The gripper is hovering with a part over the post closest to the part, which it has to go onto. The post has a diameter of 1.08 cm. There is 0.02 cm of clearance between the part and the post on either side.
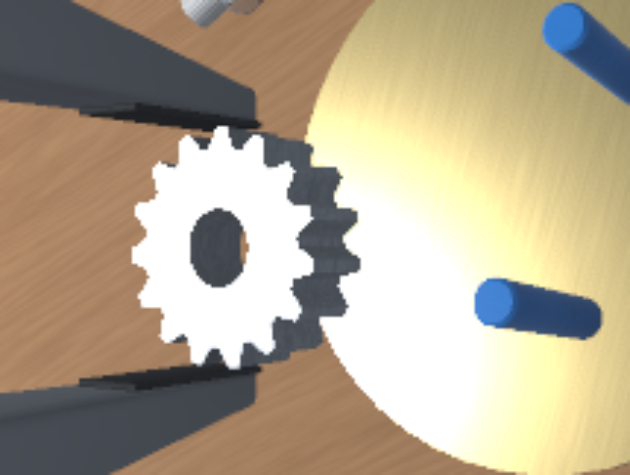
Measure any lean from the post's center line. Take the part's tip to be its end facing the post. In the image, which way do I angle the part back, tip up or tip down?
Tip down
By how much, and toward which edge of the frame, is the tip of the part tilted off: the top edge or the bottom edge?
8° toward the top edge
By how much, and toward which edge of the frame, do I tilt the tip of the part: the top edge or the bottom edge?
8° toward the bottom edge
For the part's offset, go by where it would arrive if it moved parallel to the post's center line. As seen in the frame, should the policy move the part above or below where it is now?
Below
